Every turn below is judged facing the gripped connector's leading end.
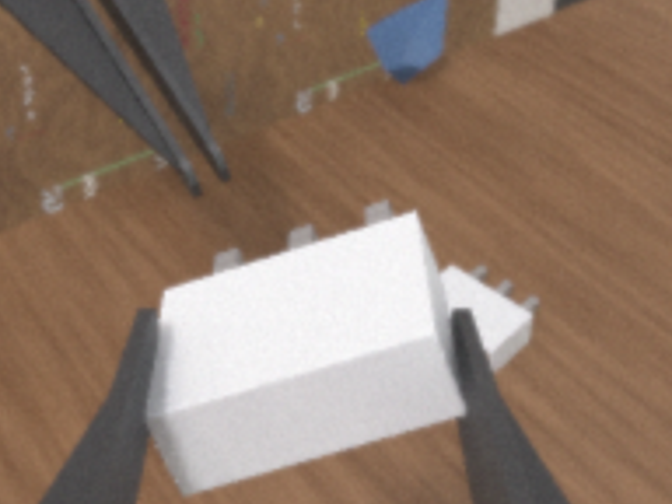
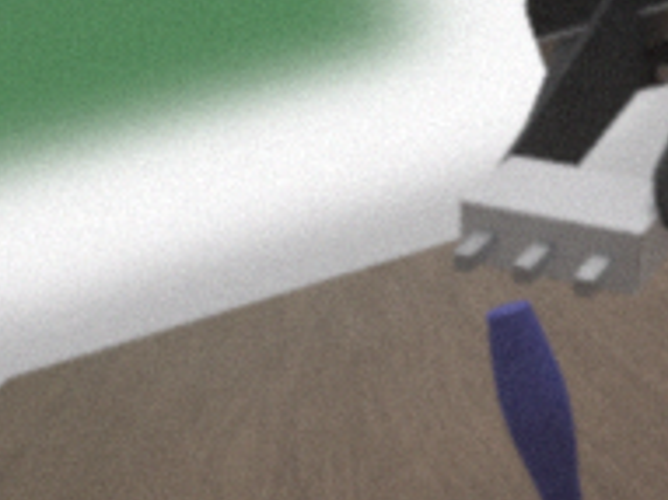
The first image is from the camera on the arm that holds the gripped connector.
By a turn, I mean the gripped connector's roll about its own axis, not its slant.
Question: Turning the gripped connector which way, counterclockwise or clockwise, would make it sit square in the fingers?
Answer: counterclockwise
